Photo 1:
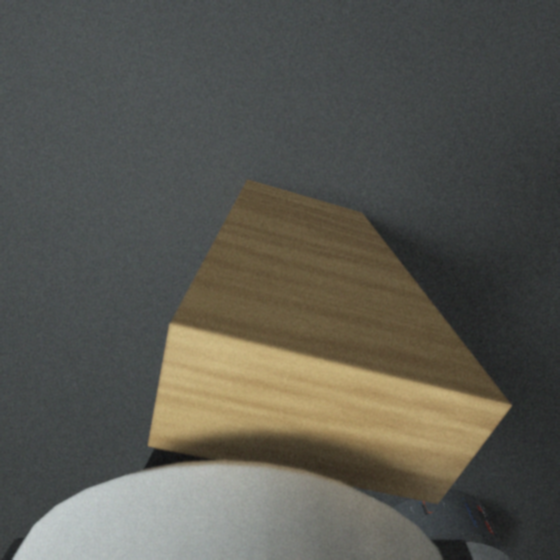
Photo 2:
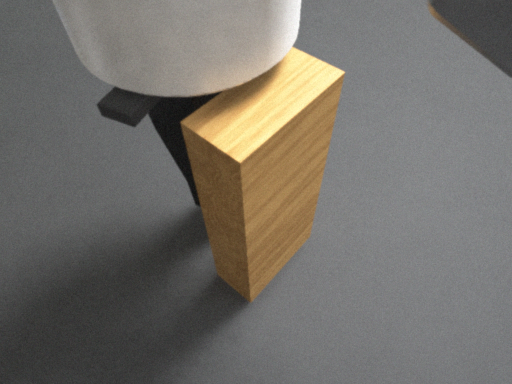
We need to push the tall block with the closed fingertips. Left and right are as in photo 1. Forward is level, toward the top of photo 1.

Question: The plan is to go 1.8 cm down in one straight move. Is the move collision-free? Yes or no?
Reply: No
